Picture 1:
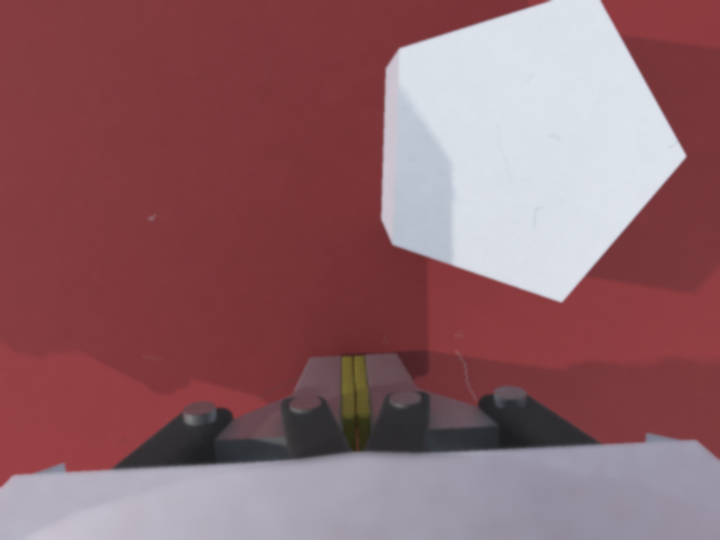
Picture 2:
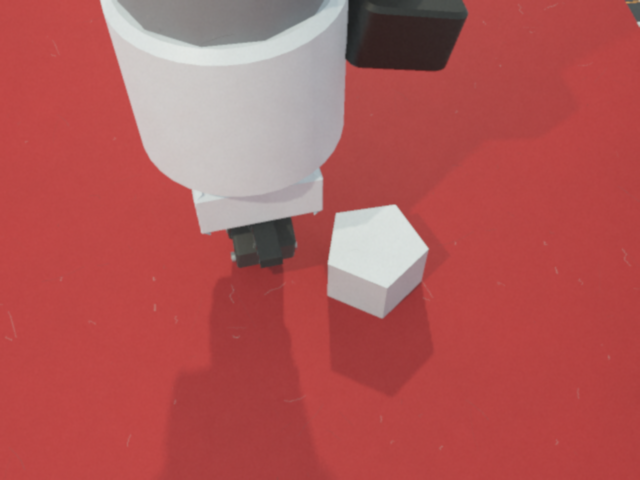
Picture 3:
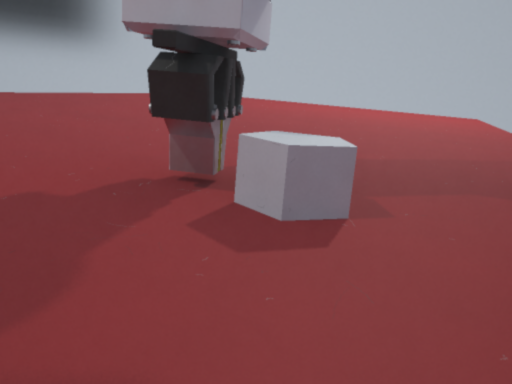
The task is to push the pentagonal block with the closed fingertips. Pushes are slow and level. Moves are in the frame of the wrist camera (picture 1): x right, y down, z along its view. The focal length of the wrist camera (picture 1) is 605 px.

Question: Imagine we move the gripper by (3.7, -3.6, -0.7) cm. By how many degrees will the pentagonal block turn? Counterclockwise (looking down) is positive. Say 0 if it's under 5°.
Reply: 25
